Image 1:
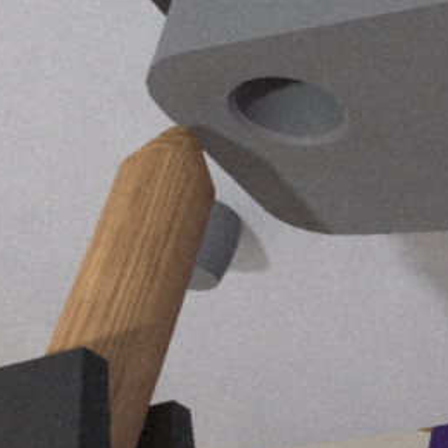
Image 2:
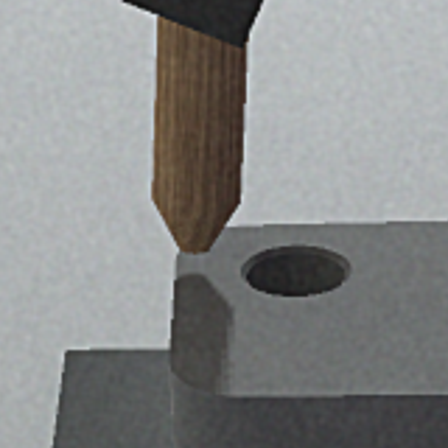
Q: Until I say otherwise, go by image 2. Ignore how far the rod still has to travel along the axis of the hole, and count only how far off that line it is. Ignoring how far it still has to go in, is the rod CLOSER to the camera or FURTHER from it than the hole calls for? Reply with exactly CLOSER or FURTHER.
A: FURTHER
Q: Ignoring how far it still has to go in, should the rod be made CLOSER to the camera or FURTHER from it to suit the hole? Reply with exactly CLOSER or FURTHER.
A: CLOSER
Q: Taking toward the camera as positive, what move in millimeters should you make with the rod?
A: 2.5 mm
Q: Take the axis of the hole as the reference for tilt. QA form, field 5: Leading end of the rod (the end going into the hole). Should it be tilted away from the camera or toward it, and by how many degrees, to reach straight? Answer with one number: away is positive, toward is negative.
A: 7°
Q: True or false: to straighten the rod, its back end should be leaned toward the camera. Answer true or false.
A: true
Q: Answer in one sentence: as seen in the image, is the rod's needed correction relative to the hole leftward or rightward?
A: Its needed correction is rightward.
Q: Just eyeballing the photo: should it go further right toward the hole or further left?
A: It should go further right.
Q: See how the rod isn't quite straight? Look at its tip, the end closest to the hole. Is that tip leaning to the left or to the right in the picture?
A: Left
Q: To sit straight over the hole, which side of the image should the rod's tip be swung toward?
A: Right
